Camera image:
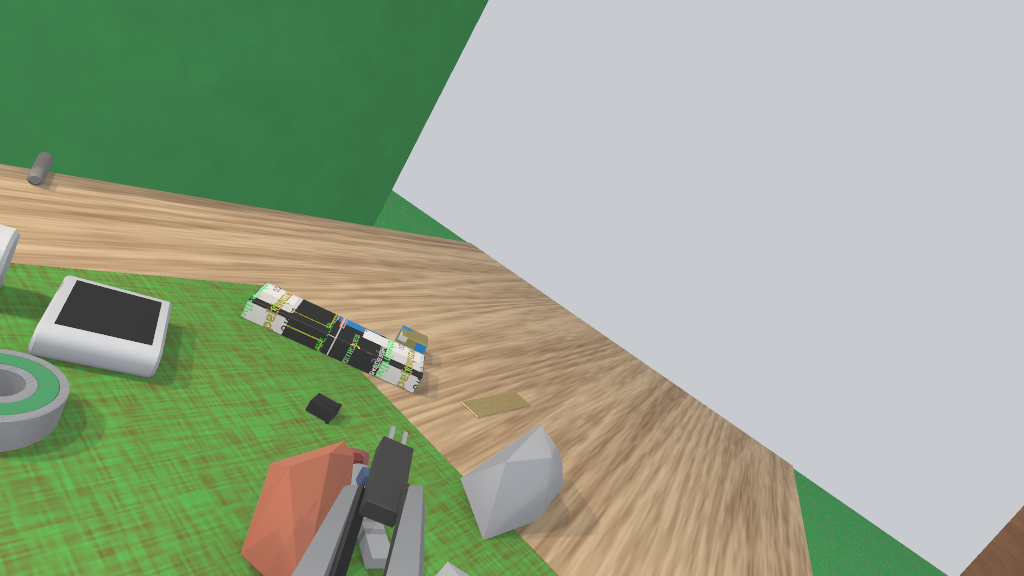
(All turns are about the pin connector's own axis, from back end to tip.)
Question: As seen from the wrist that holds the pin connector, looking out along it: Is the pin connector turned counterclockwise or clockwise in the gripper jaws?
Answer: Clockwise
